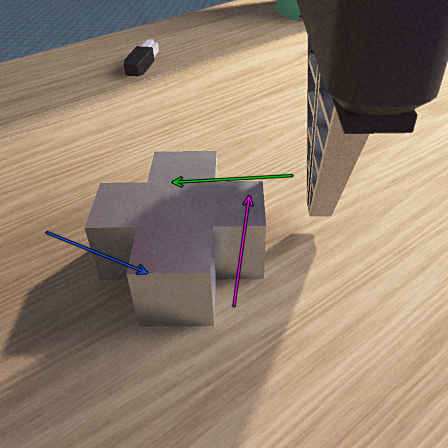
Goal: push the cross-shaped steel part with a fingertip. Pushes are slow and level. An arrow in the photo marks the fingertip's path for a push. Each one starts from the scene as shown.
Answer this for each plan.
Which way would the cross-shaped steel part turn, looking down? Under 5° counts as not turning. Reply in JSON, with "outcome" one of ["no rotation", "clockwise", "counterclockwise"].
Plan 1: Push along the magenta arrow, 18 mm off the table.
{"outcome": "counterclockwise"}
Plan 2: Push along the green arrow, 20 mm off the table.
{"outcome": "counterclockwise"}
